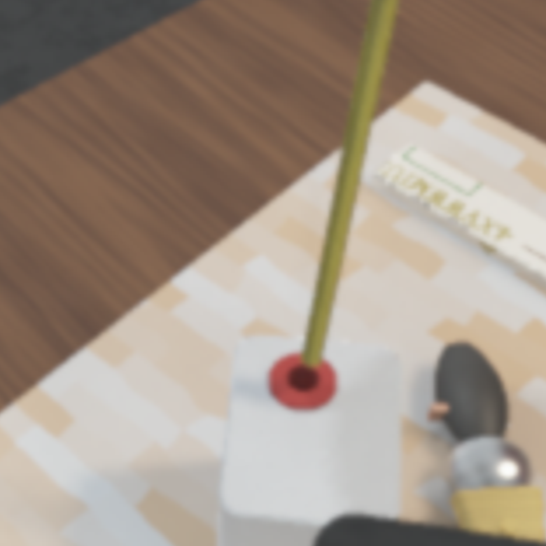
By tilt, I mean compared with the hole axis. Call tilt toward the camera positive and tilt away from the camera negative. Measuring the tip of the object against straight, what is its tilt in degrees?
+21°

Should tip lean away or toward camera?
away

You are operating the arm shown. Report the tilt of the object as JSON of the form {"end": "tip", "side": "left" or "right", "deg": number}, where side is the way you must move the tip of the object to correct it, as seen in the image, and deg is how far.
{"end": "tip", "side": "right", "deg": 3}

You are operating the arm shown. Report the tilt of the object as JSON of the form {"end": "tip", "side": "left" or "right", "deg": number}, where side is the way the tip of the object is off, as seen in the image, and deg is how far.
{"end": "tip", "side": "left", "deg": 3}

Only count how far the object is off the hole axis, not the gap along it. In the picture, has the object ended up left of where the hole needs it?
No

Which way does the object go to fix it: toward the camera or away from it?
Away from the camera, 2 mm.

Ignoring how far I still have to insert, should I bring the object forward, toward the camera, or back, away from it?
I should bring it back.

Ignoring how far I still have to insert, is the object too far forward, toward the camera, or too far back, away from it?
It's too far forward.
